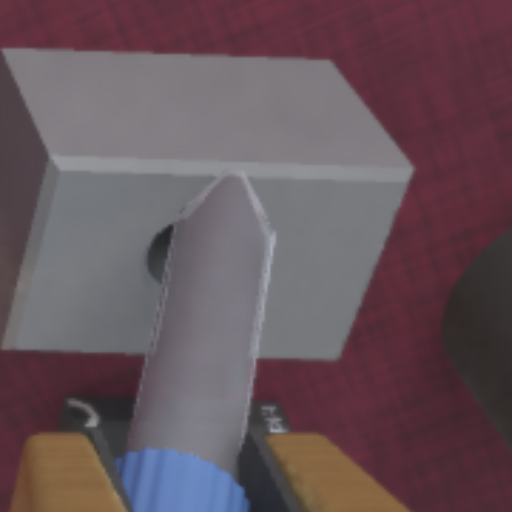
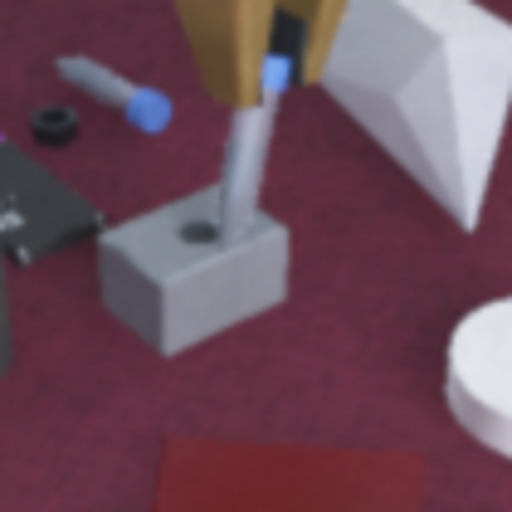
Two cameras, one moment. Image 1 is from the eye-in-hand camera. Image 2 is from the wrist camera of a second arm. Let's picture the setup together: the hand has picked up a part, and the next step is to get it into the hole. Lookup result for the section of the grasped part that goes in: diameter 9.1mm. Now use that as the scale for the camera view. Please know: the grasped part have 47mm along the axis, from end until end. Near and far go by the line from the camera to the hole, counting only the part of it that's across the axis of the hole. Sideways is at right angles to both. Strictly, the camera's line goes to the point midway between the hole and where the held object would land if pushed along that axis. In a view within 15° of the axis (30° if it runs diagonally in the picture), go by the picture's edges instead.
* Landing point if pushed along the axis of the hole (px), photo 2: (225, 252)

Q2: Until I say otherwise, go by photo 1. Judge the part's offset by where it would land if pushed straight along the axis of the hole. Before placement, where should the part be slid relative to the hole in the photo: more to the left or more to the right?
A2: It should be slid more to the left.

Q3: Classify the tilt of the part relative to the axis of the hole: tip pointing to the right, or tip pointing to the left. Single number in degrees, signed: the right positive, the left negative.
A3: +26
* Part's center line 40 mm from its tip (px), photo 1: (175, 496)
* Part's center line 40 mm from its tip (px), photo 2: (260, 83)
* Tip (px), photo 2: (225, 250)

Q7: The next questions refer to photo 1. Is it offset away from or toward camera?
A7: Toward

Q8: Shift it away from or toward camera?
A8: Away
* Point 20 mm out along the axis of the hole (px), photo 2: (197, 159)
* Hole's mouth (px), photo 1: (198, 259)
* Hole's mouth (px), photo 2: (198, 230)
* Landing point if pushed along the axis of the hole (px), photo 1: (231, 172)
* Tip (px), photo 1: (234, 176)
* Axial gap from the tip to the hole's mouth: 1 mm
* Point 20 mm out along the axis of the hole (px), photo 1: (271, 394)

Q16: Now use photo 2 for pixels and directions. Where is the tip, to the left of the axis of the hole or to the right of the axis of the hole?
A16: Right

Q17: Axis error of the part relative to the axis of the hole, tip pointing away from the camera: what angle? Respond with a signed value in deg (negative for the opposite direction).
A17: -24

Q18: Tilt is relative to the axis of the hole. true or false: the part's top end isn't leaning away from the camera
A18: false
